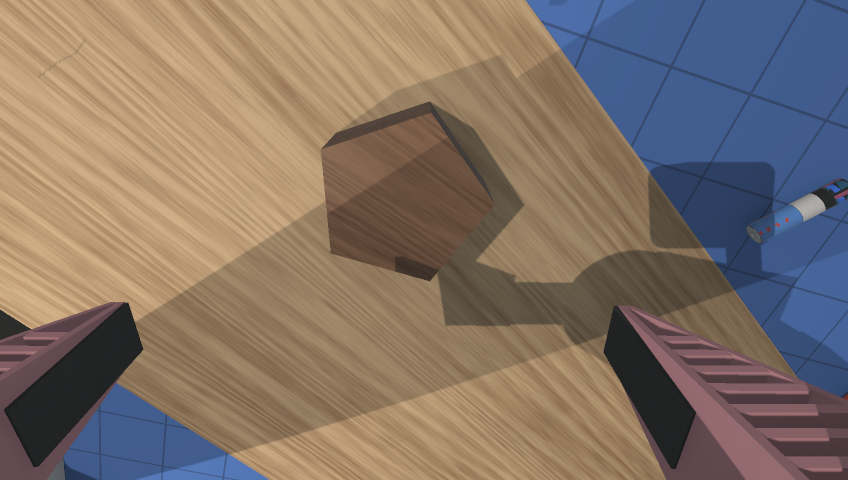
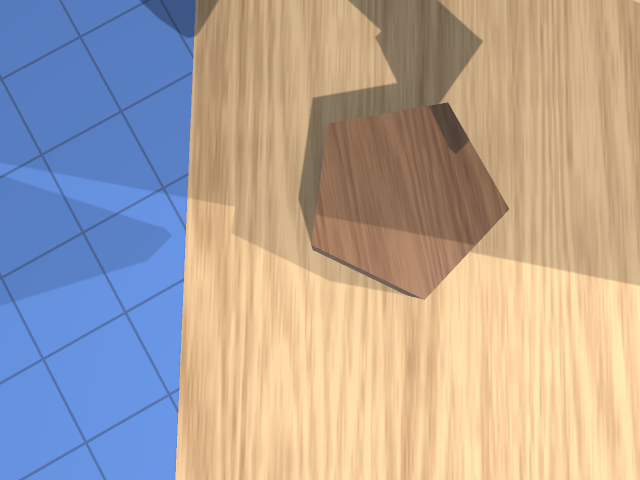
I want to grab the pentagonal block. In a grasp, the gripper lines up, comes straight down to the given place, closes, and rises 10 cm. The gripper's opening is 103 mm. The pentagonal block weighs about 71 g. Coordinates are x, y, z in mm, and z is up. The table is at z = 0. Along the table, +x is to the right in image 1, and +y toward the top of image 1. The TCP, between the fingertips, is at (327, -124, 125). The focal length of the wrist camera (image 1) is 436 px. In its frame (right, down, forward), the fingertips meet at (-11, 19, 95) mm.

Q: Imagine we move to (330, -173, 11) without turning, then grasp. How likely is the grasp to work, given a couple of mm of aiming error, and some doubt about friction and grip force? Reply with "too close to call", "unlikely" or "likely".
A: unlikely

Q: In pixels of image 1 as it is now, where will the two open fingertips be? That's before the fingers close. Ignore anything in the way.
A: (303, 271) and (508, 273)

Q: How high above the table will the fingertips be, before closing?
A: 11 mm

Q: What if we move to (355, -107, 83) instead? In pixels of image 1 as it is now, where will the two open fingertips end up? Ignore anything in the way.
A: (303, 191) and (658, 194)

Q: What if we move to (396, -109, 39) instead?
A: (439, 159) and (707, 162)

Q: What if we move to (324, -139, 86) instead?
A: (214, 293) and (542, 295)
